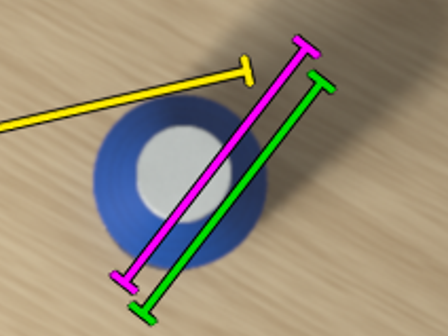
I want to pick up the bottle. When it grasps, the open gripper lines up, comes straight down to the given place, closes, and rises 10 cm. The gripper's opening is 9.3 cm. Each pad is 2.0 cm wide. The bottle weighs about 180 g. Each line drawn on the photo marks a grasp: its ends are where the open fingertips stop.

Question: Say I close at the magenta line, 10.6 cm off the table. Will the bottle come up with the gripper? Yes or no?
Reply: Yes
